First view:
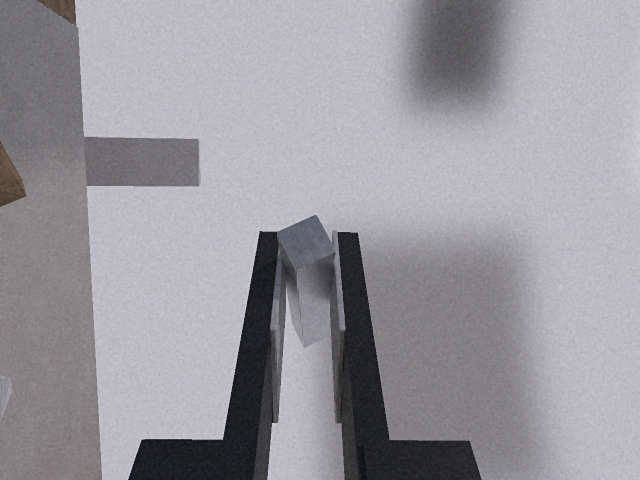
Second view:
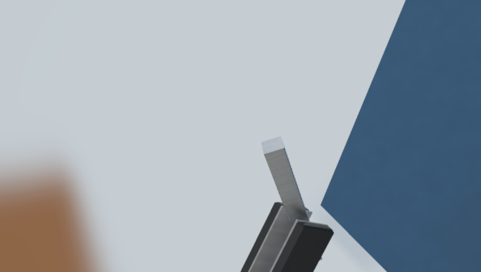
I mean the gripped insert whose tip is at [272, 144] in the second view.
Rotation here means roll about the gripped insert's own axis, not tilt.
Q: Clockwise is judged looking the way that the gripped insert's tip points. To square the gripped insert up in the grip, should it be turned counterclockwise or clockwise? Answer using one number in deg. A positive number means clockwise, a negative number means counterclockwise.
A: 26.5
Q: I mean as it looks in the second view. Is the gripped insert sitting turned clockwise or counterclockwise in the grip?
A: Clockwise
